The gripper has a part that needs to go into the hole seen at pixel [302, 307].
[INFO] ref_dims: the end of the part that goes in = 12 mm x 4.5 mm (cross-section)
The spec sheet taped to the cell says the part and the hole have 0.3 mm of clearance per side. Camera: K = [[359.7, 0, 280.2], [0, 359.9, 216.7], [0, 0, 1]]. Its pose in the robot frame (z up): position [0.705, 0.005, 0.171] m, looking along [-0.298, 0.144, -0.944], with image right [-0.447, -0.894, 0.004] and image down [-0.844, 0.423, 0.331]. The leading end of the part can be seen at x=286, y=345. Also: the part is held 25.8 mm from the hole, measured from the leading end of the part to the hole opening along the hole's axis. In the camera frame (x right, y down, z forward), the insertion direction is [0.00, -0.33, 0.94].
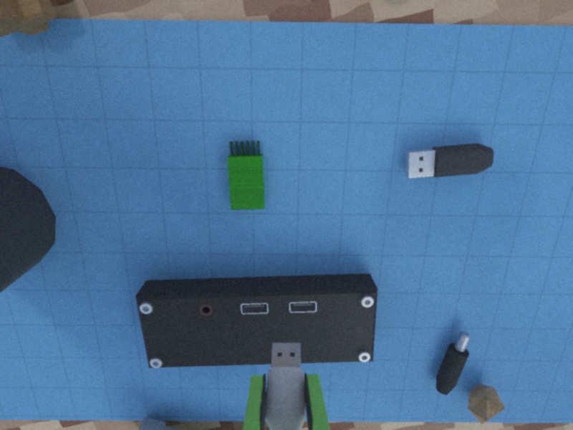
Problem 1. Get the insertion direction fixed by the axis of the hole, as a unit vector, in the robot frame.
[0.00, 0.00, -1.00]
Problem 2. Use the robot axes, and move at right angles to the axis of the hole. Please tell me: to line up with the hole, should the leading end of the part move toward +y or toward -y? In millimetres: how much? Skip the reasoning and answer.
8.7 mm -y
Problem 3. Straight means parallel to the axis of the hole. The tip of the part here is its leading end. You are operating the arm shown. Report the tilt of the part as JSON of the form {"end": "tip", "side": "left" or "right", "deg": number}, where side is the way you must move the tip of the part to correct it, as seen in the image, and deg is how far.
{"end": "tip", "side": "left", "deg": 3.0}
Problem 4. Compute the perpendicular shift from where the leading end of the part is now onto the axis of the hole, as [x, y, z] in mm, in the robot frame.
[-2.0, -8.7, 0.0]
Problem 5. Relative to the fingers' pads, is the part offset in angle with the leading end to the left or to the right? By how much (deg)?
2.1° right
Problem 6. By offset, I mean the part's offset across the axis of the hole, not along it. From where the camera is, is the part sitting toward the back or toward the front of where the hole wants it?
back
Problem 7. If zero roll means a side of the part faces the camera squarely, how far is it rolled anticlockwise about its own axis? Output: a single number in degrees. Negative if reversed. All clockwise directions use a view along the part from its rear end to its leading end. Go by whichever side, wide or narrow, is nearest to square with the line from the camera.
1.3
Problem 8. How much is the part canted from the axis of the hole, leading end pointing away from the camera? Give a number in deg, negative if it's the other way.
-18.2
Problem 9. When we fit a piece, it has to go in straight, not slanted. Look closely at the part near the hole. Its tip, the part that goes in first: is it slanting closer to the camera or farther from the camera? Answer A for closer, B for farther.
A
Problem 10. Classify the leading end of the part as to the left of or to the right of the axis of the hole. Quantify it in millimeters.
8.8 mm left
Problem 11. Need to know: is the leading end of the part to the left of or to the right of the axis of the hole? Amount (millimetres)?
8.8 mm left
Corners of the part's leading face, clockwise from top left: x=272, y=342, x=300, y=342, x=300, y=348, x=272, y=348
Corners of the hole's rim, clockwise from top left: x=290, y=303, x=315, y=302, x=315, y=311, x=290, y=312
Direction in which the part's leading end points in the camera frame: [0.03, -0.61, 0.79]
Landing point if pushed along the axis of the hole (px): x=285, y=310
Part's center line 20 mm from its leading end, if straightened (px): x=287, y=380
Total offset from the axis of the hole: 9.0 mm
